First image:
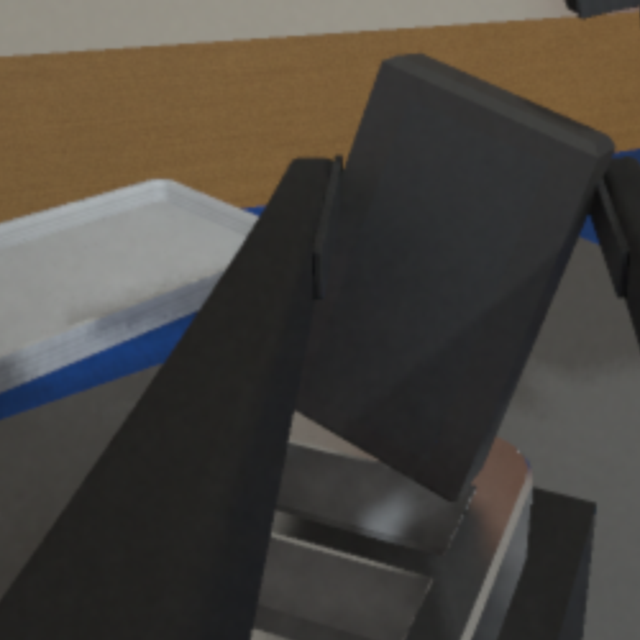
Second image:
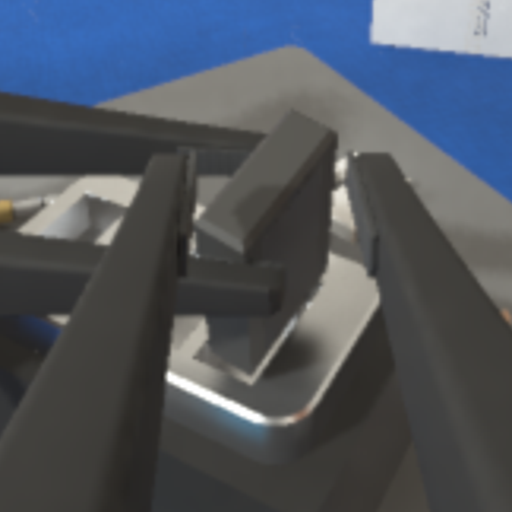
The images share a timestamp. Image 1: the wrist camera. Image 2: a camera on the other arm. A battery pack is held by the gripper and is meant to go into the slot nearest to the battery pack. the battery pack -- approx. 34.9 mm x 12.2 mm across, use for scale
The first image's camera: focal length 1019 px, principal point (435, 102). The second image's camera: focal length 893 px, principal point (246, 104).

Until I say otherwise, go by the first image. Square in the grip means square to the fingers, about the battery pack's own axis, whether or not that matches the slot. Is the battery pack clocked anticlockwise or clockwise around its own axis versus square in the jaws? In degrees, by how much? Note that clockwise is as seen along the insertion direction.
clockwise, 23°
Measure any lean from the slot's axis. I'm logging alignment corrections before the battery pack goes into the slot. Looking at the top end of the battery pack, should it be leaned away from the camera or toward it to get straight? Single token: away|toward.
toward
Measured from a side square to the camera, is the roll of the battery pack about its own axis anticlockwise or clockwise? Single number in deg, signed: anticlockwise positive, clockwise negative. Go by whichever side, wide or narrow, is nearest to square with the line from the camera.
-15
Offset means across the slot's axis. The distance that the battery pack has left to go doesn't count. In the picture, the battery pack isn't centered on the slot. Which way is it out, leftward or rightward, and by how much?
Rightward, 4 mm
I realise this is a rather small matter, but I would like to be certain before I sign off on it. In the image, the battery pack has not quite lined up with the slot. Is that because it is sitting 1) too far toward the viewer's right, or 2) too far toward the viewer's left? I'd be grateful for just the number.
1
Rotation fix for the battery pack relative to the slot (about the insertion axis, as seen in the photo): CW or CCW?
CCW
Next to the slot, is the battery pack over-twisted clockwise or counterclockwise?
clockwise
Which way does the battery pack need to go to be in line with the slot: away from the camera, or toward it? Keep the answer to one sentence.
It needs to go toward the camera.
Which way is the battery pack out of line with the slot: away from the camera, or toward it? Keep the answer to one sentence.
It is out of line away from the camera.
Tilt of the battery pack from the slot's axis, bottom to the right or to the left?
left
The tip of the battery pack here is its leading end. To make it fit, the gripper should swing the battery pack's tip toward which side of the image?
Right
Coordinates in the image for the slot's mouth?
(341, 488)
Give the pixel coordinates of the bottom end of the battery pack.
(371, 436)
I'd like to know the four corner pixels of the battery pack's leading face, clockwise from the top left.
(274, 398), (302, 379), (468, 475), (447, 501)
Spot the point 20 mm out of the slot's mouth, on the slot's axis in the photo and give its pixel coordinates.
(344, 377)
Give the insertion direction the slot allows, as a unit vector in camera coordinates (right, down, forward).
[-0.04, 0.96, 0.28]
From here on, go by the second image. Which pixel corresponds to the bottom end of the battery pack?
(270, 311)
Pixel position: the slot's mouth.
(261, 318)
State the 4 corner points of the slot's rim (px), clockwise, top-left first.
(269, 262), (322, 283), (251, 383), (194, 357)
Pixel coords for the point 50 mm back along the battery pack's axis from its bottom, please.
(268, 199)
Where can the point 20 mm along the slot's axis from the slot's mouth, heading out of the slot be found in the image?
(260, 260)
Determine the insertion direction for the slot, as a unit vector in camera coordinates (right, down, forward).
[0.02, 0.84, 0.54]
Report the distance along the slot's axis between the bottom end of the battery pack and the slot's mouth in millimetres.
7 mm
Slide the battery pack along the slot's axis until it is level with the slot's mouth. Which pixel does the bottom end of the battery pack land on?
(270, 332)
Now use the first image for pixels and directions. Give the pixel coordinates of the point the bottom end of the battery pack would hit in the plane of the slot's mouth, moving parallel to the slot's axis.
(370, 476)
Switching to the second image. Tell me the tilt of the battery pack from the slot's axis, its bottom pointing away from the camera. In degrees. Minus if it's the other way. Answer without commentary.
17
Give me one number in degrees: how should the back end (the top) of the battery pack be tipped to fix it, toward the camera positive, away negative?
-17°
